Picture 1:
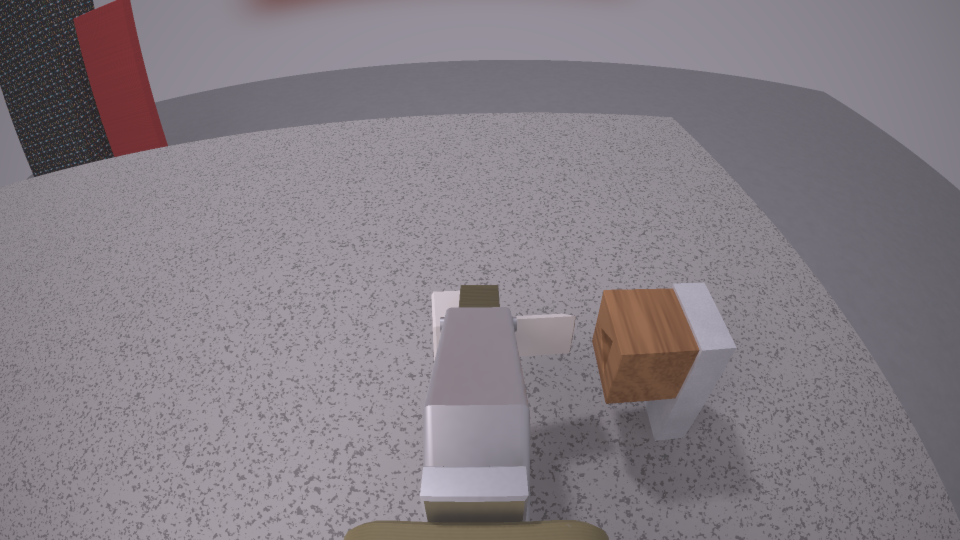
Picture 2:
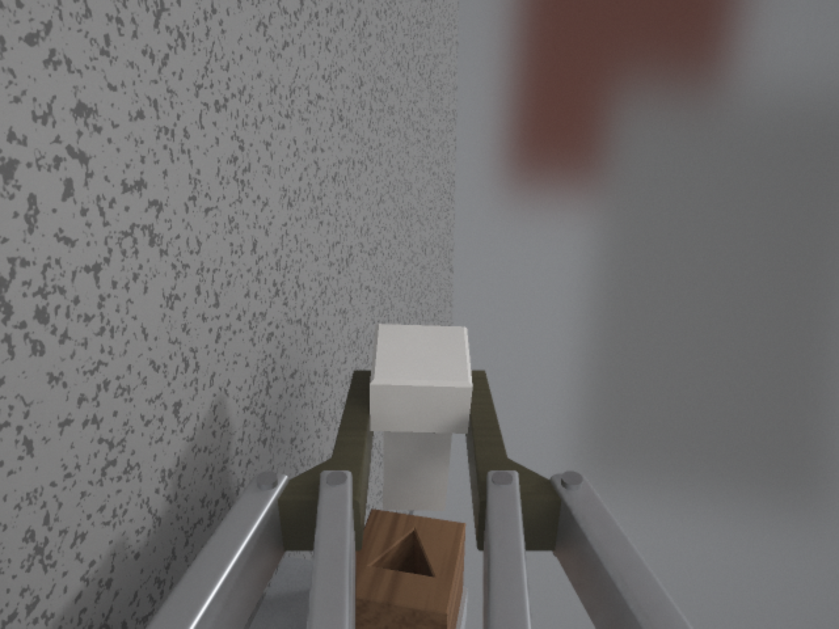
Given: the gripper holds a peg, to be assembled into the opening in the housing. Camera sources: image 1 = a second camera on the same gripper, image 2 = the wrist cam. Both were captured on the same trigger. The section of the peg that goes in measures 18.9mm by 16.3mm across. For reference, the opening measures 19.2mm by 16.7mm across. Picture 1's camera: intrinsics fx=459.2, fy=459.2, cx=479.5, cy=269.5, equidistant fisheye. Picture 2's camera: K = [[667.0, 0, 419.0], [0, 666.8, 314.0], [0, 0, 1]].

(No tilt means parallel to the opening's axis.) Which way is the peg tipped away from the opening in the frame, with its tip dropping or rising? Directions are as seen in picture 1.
rising

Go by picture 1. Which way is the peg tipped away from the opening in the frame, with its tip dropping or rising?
rising

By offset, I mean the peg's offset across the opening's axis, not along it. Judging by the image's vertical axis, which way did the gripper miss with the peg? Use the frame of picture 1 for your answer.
Up

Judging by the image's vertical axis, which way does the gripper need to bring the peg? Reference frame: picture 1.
Down

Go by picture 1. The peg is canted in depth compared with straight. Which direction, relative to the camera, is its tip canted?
Away from the camera

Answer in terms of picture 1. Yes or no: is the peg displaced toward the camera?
No

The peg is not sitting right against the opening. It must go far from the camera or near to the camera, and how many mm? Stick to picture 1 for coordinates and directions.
Near to the camera, by 7.6 mm.
